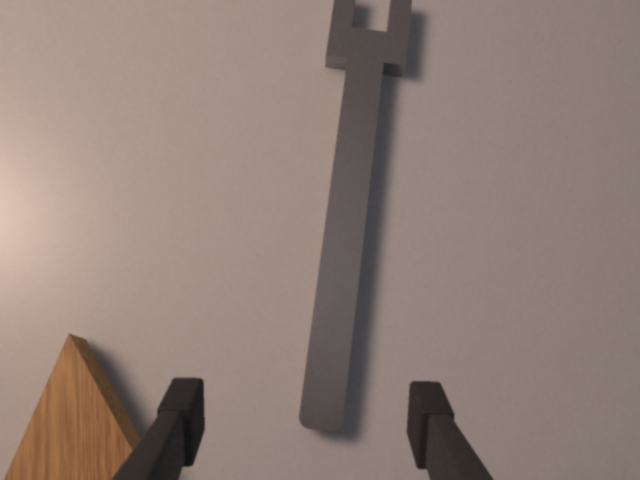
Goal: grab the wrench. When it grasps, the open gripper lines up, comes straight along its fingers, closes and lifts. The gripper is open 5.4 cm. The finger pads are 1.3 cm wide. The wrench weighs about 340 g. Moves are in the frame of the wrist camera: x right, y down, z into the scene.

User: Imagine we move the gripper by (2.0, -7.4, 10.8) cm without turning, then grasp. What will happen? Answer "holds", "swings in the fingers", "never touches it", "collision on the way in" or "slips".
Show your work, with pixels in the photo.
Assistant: Open fingertips: (297, 172) and (416, 174)
Their height above the table: 0.8 cm
Way in: clear.
The fingers overlap it by 0.6 cm from their tips.
Width at the pads: 1.8 cm
Once gripped, the pads press on it about 10° from head-on.
Weight: about 340 g
Center of mass: (351, 169)
The pads can hold that.
Answer: holds

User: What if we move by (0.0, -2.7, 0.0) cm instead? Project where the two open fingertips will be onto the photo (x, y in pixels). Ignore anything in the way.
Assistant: (204, 302) and (407, 305)

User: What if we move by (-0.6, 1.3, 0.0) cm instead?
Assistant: (183, 455) and (387, 457)

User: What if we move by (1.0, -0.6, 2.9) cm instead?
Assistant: (255, 358) and (426, 361)

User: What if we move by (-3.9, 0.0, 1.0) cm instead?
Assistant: (74, 394) and (265, 397)

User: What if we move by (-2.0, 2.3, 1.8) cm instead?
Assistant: (148, 462) and (330, 465)

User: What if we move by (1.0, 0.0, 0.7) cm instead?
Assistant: (244, 397) and (438, 400)
